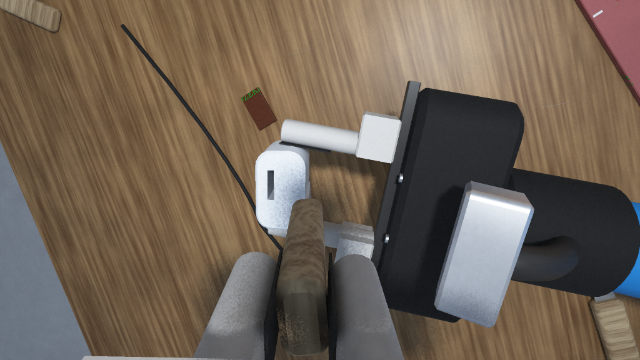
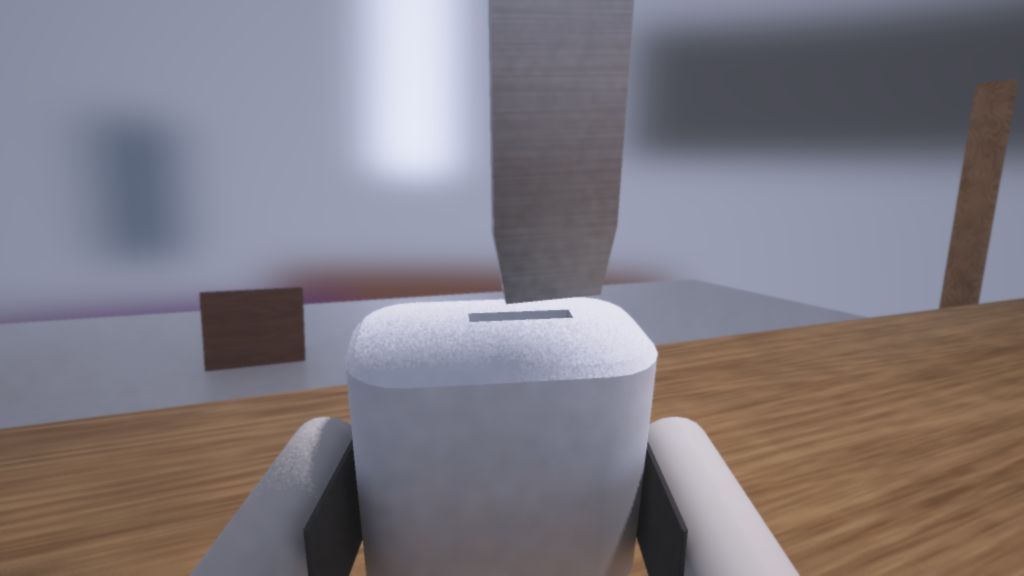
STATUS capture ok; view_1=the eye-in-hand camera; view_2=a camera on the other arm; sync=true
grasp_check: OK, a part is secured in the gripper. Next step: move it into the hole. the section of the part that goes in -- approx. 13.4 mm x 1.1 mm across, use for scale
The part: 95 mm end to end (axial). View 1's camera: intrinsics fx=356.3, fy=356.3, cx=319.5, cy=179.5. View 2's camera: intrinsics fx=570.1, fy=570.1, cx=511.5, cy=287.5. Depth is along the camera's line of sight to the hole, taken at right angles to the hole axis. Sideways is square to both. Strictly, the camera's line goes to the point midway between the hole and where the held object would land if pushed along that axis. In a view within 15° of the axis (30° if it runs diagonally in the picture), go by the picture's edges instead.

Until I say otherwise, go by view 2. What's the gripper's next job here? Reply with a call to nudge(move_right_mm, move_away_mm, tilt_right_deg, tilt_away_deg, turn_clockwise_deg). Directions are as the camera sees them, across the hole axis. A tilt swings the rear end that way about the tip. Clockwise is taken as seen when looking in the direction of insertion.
nudge(-4.1, 20.3, 1, 2, 6)
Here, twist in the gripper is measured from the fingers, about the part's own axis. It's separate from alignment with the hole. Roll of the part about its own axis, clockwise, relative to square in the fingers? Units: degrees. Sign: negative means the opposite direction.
-6
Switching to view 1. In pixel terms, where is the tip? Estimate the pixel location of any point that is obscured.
(310, 192)
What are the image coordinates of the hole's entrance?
(270, 185)
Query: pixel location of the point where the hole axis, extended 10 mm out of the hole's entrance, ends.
(267, 190)
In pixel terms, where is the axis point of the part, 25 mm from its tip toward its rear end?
(309, 210)
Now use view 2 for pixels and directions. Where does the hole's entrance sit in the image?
(520, 315)
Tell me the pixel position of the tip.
(553, 298)
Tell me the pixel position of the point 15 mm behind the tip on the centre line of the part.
(557, 160)
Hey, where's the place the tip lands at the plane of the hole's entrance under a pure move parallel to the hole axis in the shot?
(549, 385)
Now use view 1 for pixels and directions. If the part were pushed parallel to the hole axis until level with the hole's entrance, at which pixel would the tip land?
(311, 186)
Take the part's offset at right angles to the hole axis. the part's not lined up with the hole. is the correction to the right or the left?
to the left
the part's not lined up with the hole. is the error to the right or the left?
to the right
